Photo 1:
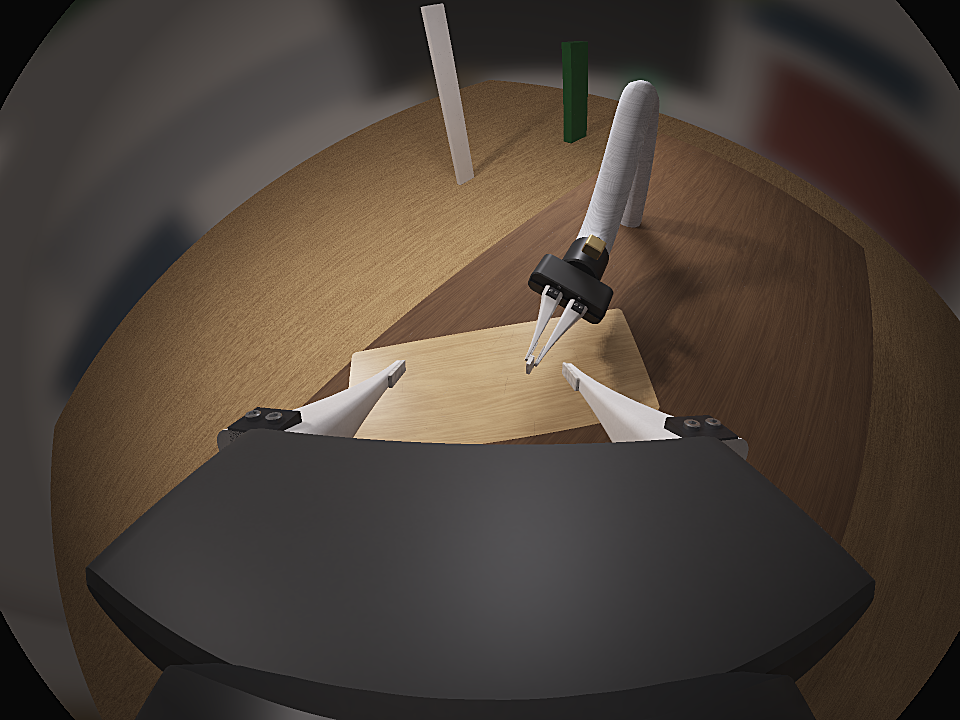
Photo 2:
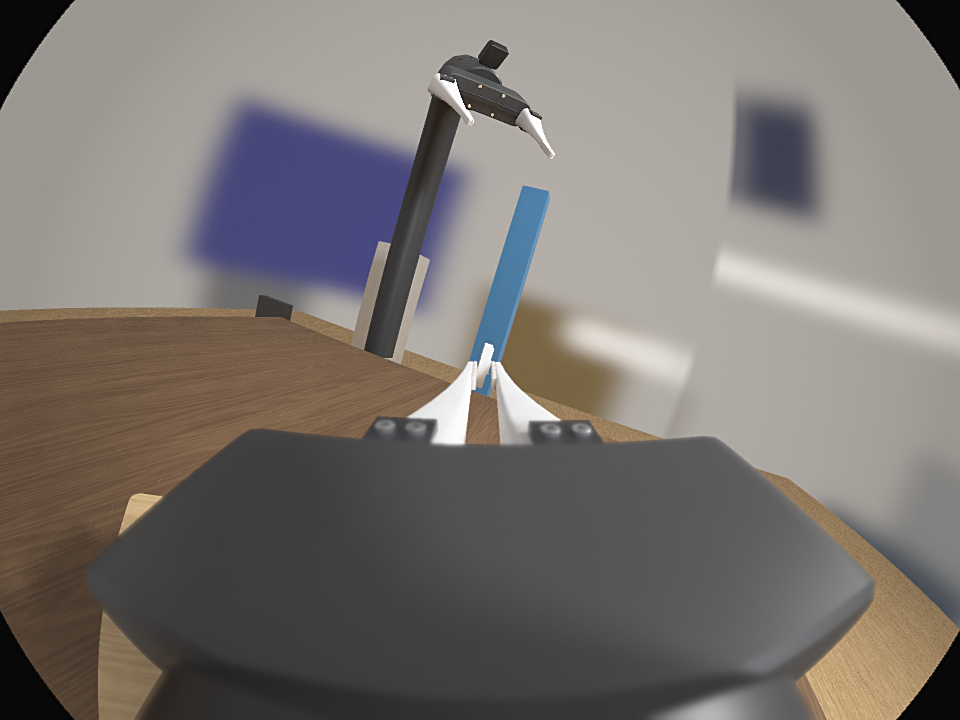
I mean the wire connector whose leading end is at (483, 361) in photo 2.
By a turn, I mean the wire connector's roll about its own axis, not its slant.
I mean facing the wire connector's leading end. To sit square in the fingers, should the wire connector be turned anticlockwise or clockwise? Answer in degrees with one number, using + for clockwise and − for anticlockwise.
16
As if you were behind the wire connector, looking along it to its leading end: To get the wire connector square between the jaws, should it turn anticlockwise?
Yes
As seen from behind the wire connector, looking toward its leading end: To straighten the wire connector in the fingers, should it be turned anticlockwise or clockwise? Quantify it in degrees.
Anticlockwise, 16°
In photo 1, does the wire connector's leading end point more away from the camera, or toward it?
Toward
